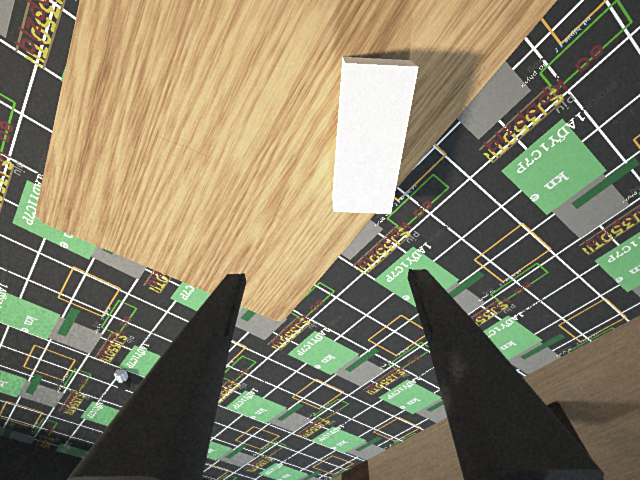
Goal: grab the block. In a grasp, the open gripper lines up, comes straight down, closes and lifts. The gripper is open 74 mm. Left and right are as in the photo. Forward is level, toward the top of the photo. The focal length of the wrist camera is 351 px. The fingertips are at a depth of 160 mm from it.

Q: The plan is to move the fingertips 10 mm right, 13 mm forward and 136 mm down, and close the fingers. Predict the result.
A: A finger hits the block on the way in.
